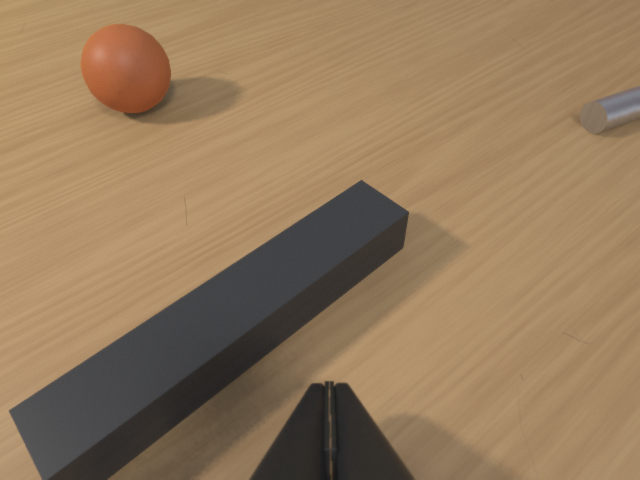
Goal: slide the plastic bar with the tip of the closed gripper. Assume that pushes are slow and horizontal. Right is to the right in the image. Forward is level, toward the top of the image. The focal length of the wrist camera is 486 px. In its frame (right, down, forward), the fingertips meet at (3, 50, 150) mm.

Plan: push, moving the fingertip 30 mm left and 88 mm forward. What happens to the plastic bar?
It slides, and turns counterclockwise by about 35° (seen from above).

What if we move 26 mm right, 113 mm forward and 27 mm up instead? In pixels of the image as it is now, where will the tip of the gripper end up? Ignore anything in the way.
(387, 114)

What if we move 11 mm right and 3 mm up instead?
(366, 397)

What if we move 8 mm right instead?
(354, 401)

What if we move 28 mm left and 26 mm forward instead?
(248, 329)
